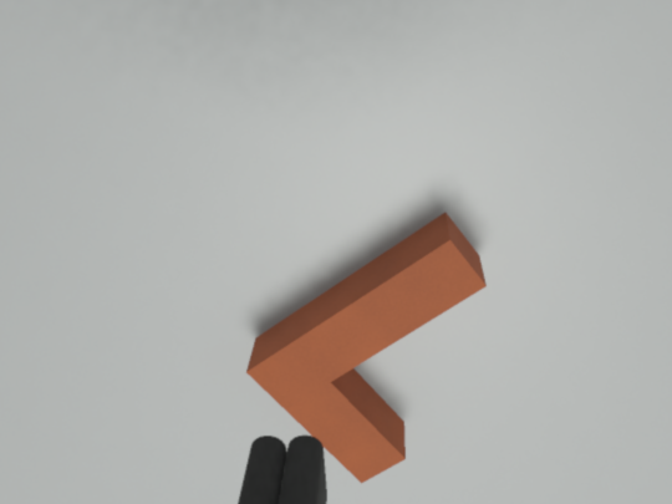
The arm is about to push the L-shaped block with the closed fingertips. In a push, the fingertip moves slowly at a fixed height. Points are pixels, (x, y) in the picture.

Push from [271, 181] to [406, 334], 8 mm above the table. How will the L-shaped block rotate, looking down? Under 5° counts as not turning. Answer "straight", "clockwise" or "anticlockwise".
clockwise
